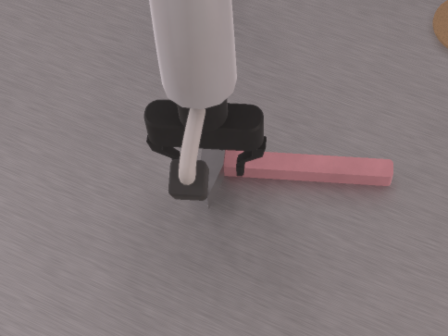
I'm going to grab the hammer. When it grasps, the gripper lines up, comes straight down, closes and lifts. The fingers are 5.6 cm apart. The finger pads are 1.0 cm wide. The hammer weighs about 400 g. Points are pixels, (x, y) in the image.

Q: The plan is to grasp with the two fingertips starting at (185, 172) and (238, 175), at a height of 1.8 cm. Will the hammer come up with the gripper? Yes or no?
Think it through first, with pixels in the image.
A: Way in: clear.
The fingers overlap it by 0.7 cm from their tips.
Width at the pads: 2.2 cm
Once gripped, the pads press on it about 15° from head-on.
Weight: about 400 g
Center of mass: (224, 158), 2.6 cm horizontally from the middle of where it's gripped
The pads can hold that.
Answer: Yes
